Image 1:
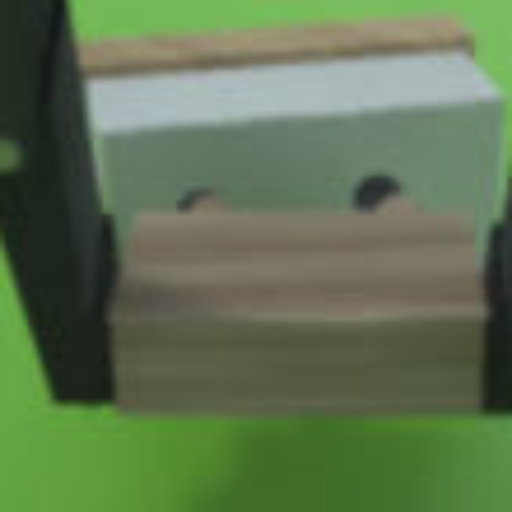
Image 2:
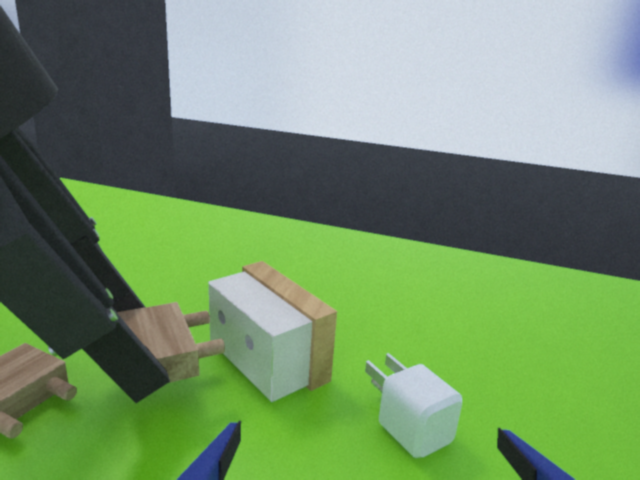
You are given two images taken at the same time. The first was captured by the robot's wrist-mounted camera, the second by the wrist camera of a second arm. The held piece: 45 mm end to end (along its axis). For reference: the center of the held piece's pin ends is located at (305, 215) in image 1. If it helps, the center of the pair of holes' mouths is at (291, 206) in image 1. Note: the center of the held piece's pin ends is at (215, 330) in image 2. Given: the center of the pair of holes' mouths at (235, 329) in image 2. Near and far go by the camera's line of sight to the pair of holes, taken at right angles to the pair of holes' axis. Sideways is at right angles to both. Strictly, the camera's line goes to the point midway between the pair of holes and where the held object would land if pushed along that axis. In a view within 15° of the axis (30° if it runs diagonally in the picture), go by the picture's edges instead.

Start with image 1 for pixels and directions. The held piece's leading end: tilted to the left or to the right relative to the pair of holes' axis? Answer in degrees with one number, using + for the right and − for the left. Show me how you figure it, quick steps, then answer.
Leading end at (305, 215)
30 mm back along its center line: (300, 311)
If it were straight, that would be at (354, 307)
The difference has a component of 49.2 px to the left
At about 7.66 px/mm, that's 49.2 / 7.66 = 6.4 mm
Its tail end leans asin(6.4 / 30) = 12° that way, so its leading end points to the right
=> 12
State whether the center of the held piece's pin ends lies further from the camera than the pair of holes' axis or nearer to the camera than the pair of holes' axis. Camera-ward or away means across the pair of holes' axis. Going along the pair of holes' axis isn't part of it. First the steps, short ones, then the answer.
Image 1: leading end at (305, 215), pair of holes at (291, 206)
Image 2: leading end at (215, 330), pair of holes at (235, 329)
Let g be the gap along the axis, d the offset away from image 1's camera, and s the offset to the right in image 1
s ≈ 1.3 mm
In image 1 it looks 2.2 mm out along the axis: 0.44 g + 0.9 d - 0.01 s = 2.2
In image 2 it looks 9.2 mm out along the axis: 0.91 g + 0.09 d - 0.41 s = 9.2
Solving: g = 11.0 mm, d = -2.9 mm
=> Nearer
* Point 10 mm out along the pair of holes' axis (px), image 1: (304, 232)
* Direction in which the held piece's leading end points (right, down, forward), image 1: [0.01, -0.47, 0.88]
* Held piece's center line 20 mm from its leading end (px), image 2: (175, 338)
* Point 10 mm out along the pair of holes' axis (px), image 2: (217, 335)
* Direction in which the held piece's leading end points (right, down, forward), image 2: [0.90, -0.13, 0.41]
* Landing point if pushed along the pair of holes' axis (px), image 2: (234, 324)
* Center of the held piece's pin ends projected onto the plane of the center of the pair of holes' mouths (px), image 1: (290, 186)
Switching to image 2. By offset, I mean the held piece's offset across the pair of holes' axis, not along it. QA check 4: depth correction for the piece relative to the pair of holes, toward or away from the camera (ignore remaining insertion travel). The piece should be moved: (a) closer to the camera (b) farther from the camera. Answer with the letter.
b
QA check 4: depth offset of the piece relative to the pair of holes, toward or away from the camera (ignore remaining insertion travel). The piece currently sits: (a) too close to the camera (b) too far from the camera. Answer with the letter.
a
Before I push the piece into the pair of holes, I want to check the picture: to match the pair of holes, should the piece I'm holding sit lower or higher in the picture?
lower
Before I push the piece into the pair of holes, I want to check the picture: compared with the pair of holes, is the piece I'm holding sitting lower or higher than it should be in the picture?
higher
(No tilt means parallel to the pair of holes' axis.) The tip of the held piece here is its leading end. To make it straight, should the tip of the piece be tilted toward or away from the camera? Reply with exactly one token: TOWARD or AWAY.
AWAY
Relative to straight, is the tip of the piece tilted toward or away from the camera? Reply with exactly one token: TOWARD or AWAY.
TOWARD
